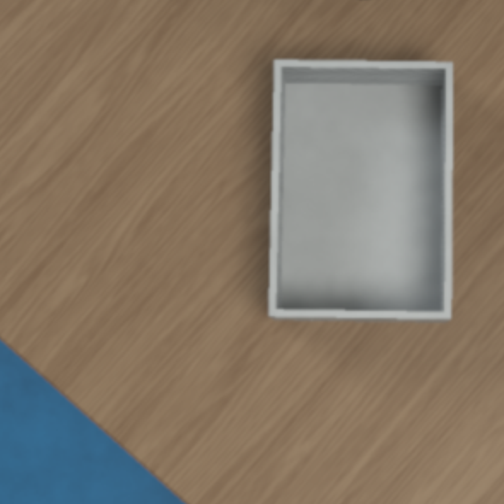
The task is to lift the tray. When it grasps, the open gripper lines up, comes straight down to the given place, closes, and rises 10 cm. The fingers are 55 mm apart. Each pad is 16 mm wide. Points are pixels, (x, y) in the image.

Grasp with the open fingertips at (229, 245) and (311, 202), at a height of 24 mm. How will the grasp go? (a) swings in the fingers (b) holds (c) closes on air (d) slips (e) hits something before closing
b
